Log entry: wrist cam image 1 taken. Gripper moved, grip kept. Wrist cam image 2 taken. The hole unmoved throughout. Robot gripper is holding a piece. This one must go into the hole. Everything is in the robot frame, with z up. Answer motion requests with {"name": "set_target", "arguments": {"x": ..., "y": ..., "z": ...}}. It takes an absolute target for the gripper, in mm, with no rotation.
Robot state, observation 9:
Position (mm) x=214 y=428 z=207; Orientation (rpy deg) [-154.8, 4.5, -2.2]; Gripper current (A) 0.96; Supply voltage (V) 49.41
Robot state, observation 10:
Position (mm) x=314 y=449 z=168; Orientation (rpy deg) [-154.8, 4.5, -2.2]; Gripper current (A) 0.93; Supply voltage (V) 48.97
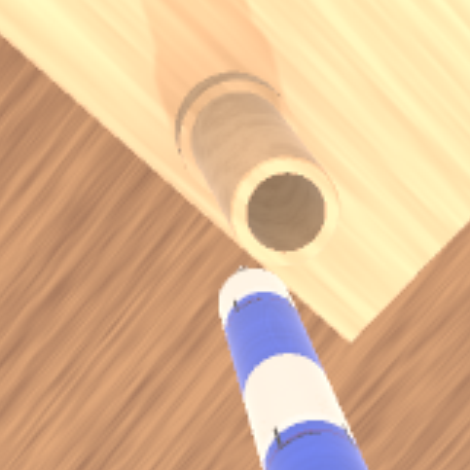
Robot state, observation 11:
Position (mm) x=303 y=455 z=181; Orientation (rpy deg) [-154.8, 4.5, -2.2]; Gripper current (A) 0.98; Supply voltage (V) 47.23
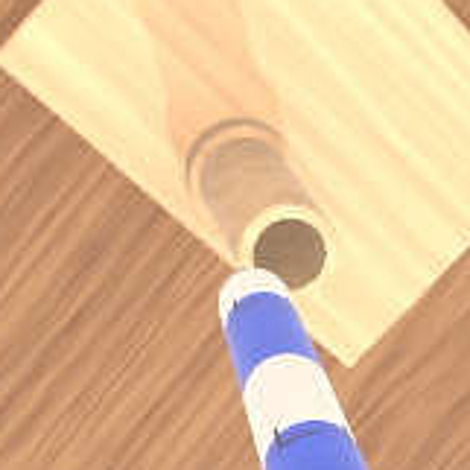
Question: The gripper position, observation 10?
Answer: x=314 y=449 z=168
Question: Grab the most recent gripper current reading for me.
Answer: 0.98 A
